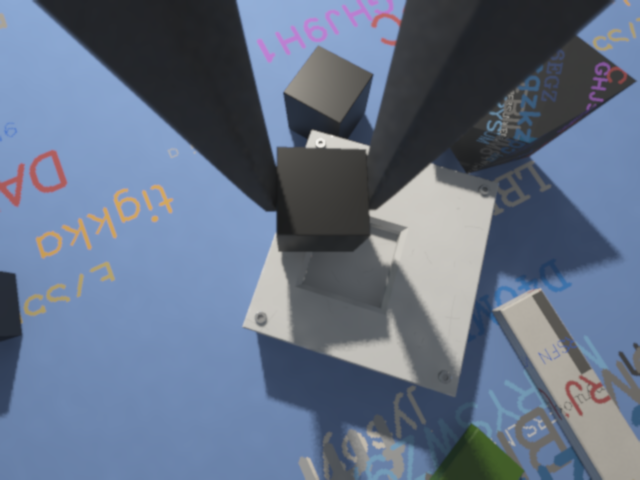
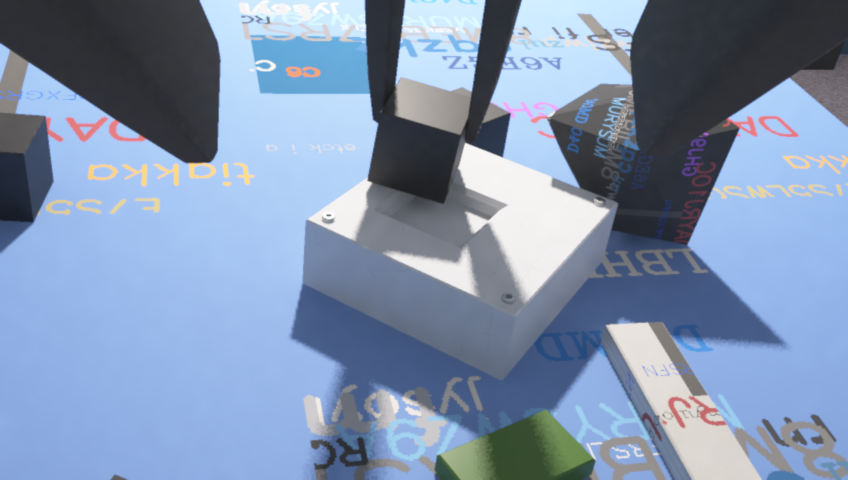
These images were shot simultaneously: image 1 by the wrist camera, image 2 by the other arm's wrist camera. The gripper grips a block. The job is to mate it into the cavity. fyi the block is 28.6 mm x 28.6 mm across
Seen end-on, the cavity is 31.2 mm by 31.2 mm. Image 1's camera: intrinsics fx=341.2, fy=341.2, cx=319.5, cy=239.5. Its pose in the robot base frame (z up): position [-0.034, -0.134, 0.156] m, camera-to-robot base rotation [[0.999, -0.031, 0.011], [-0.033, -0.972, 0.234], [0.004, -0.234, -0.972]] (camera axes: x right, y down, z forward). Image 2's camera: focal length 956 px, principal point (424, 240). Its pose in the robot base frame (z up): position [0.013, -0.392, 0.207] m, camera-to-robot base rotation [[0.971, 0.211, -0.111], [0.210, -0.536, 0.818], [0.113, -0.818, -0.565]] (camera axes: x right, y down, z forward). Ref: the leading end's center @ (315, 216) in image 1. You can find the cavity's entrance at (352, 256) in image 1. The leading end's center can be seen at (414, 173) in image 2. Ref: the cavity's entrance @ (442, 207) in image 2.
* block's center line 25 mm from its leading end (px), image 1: (321, 194)
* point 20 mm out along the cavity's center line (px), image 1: (358, 244)
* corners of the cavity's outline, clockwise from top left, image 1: (326, 207), (402, 230), (381, 308), (301, 283)
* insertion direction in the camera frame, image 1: [0.00, 0.23, 0.97]
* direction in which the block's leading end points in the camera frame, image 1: [-0.09, 0.21, 0.97]
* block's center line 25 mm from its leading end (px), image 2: (427, 114)
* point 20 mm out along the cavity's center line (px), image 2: (449, 158)
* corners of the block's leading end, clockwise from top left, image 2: (387, 143), (459, 164), (443, 204), (366, 181)
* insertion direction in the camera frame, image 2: [-0.11, 0.82, 0.56]
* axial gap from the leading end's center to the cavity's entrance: 1.8 mm
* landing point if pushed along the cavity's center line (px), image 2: (414, 177)
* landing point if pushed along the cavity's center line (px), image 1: (315, 217)

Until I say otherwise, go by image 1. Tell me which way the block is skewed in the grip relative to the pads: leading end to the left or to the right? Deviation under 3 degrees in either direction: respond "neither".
left

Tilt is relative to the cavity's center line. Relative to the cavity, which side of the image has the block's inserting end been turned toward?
Left

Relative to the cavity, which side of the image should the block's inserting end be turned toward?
Right

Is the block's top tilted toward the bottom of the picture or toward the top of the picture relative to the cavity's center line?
down

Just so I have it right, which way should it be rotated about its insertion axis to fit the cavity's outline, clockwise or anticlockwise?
Clockwise

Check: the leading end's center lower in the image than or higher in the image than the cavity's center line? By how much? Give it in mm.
higher, 15.6 mm

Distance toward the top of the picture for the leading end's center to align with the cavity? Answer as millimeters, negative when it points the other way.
-15.6

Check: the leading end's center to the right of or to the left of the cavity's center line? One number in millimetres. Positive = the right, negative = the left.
-14.4
